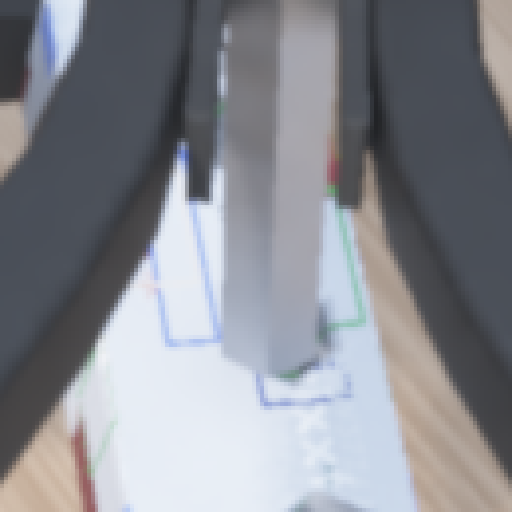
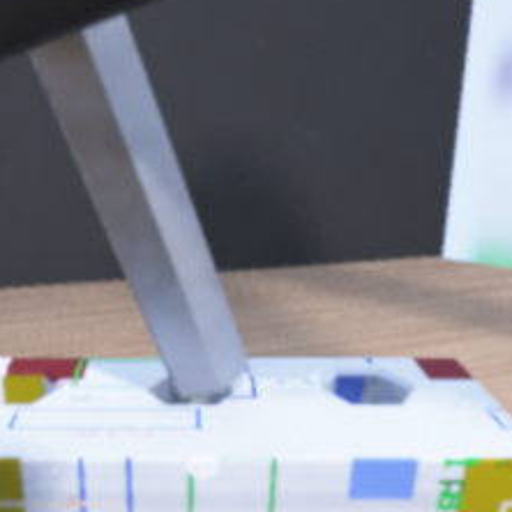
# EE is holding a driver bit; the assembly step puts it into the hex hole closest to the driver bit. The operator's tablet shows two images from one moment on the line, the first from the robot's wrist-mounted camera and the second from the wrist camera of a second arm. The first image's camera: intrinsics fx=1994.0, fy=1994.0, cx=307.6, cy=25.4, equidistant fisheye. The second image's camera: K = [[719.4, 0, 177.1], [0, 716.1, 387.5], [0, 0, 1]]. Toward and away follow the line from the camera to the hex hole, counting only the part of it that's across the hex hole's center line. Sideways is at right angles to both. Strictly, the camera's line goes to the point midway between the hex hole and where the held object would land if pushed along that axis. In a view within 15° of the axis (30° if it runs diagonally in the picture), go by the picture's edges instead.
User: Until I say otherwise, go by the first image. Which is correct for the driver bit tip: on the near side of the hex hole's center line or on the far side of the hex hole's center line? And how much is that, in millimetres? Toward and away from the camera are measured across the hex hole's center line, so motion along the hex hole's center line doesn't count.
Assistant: near side, 3.1 mm

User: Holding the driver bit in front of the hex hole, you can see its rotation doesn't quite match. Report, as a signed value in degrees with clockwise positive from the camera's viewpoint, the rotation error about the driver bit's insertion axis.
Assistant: +14.9 degrees

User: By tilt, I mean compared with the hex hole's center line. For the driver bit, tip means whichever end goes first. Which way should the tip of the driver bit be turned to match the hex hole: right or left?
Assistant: Left

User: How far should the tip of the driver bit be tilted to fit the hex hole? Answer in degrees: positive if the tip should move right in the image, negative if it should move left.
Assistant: -18.0°

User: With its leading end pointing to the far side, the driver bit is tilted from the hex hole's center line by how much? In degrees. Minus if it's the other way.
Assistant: -11.5

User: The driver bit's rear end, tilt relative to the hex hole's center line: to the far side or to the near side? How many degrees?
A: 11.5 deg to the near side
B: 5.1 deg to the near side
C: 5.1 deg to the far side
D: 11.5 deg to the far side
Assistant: D
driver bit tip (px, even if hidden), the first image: (268, 342)
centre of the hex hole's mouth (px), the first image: (283, 327)
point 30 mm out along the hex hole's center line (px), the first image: (375, 166)
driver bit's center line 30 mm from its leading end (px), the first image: (278, 79)
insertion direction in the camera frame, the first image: [-0.24, 0.54, 0.81]
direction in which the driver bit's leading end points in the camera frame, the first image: [-0.04, 0.78, 0.62]
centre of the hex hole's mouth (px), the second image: (190, 385)
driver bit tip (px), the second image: (210, 376)
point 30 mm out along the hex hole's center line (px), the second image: (192, 105)
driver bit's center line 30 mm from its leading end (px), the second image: (104, 108)
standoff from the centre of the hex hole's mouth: 2.1 mm
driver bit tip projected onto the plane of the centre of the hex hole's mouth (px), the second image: (210, 393)
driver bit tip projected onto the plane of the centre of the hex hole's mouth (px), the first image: (263, 352)

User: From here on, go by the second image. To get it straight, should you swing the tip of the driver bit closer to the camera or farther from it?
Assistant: closer

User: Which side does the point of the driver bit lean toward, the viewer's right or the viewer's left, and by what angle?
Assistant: The viewer's right, 19.5°

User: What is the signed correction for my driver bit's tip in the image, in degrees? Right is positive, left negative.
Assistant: -19.5°

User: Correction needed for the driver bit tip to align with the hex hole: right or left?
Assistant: left
